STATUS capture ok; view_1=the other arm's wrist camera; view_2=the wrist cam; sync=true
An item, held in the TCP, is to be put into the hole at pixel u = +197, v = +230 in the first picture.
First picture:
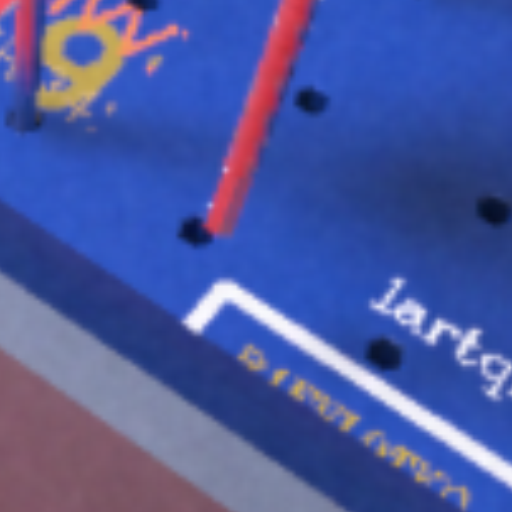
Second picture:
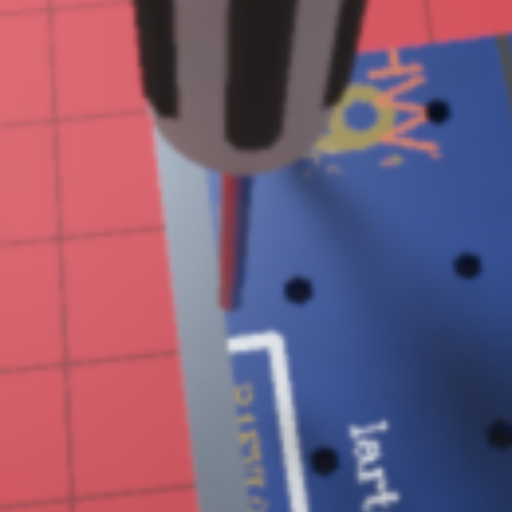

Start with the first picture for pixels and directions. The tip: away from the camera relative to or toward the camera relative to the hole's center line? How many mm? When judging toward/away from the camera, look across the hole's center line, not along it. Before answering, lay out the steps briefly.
The first picture: tip at (220, 225), hole at (197, 230)
The second picture: tip at (230, 301), hole at (299, 290)
Let g be the gap along the axis, d the offset away from the first picture's camera, and s the offset to the right in the first picture
s ≈ 2.2 mm
In the first picture it looks 1.0 mm out along the axis: 0.57 g + 0.82 d - 0.01 s = 1.0
In the second picture it looks -8.7 mm across the axis (right is positive): 0.88 d + 0.48 s = -8.7
Solving: g = 17.7 mm, d = -11.1 mm
Answer: Toward, 11.1 mm

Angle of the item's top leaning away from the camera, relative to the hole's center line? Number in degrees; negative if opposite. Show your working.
Tip at (220, 225)
30 mm back along its center line: (289, 31)
If it were straight, that would be at (255, 36)
The difference has a component of 12.8 px away from the camera
At about 8.33 px/mm, that's 12.8 / 8.33 = 1.5 mm
Its top leans asin(1.5 / 30) = 3° that way, so its tip points toward the camera
Answer: 3

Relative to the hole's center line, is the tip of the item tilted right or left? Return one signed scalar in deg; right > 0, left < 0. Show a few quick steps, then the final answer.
Tip at (220, 225)
30 mm back along its center line: (289, 31)
If it were straight, that would be at (255, 36)
The difference has a component of 32.2 px right
At about 11.04 px/mm, that's 32.2 / 11.04 = 2.9 mm
Its top leans asin(2.9 / 30) = 6° that way, so its tip points left
Answer: -6

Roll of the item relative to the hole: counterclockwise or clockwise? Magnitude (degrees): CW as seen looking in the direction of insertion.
Unclear from this view: probably between 34° clockwise and 7° counterclockwise. A closer look or another angle would help.

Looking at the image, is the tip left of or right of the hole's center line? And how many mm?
Right, 2.2 mm
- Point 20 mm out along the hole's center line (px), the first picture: (217, 121)
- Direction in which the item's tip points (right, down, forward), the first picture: [-0.15, 0.69, 0.70]
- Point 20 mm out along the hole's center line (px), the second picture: (293, 234)
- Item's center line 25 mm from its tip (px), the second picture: (234, 233)
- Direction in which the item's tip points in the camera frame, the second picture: [-0.10, 0.30, 0.95]
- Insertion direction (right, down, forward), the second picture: [0.00, 0.35, 0.94]
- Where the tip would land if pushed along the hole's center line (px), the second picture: (241, 346)
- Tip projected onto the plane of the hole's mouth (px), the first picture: (202, 318)

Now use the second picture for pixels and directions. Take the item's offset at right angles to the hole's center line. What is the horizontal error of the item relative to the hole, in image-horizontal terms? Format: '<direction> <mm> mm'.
left 9.1 mm

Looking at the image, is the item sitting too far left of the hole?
Yes
